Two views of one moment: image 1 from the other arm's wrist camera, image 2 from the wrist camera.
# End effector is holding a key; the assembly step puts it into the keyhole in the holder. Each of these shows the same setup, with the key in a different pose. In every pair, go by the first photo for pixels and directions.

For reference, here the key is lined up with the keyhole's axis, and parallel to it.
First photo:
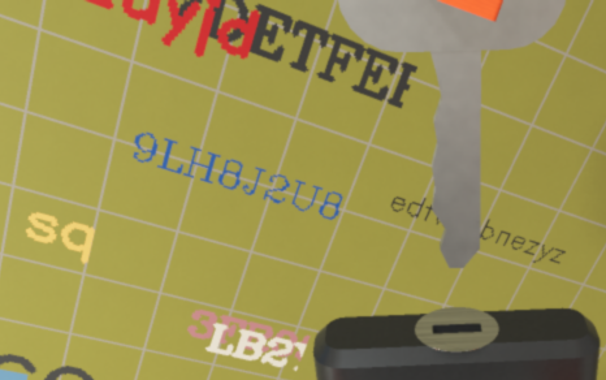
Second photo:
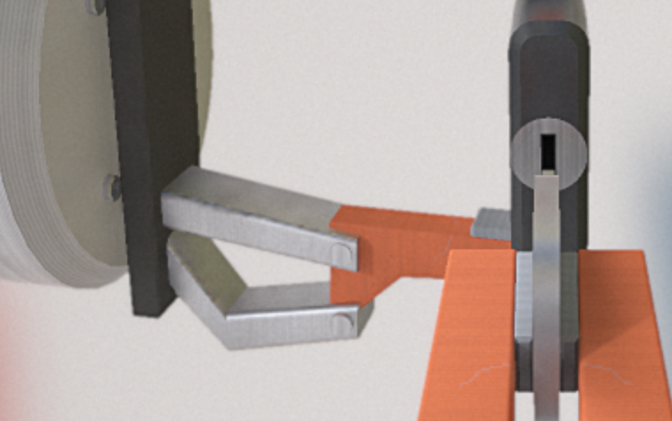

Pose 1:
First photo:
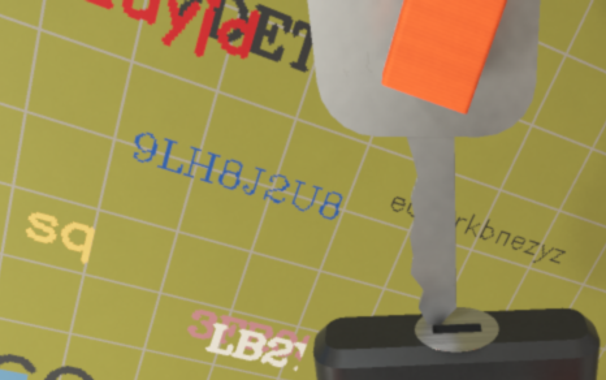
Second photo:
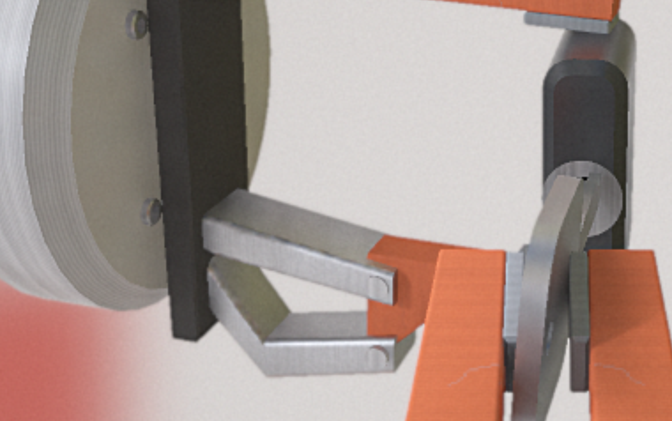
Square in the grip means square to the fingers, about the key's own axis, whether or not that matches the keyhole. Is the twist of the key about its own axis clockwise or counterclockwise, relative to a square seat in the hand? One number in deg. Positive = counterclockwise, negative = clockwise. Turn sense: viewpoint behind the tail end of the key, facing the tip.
-5.0
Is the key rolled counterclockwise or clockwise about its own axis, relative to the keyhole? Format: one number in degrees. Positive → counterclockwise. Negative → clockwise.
-5.0
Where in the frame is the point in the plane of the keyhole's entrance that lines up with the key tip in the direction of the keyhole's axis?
(434, 321)

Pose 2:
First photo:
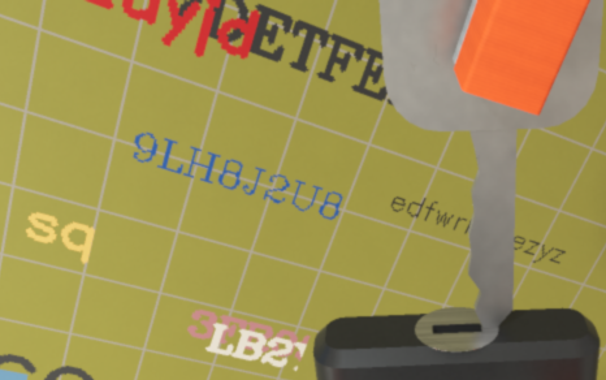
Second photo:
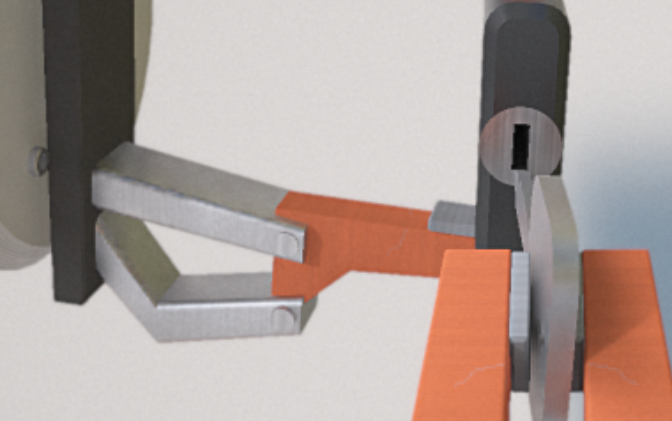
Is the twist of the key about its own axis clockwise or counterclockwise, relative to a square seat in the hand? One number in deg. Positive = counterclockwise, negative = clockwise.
-4.1
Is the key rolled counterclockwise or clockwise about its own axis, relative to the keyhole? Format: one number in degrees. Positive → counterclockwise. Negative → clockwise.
-0.3
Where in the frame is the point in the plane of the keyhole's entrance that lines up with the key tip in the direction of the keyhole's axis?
(489, 326)

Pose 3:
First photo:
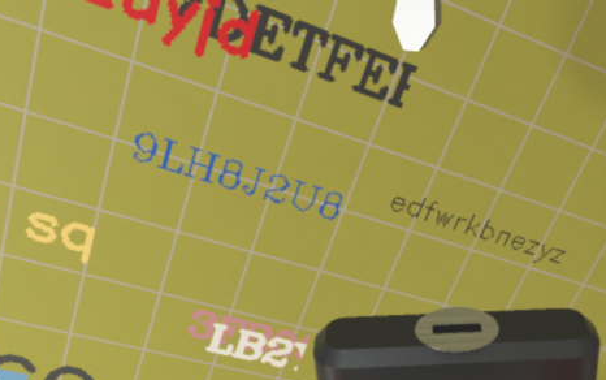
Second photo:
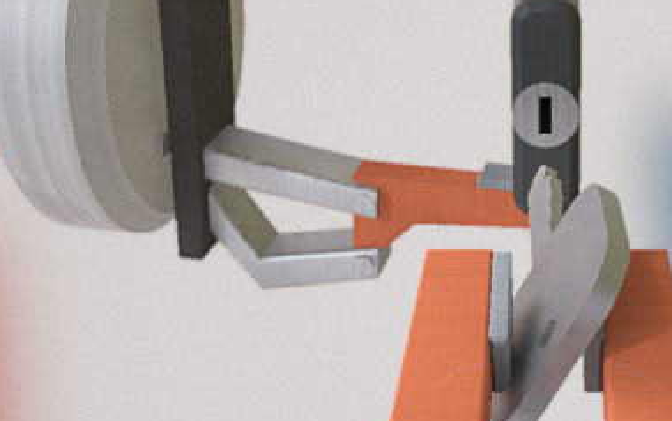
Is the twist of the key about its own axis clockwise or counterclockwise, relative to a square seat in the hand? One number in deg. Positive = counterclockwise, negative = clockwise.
-29.7
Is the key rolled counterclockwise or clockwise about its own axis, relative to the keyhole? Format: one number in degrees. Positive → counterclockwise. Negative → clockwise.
-29.7
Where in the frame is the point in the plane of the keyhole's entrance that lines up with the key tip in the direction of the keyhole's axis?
(425, 330)
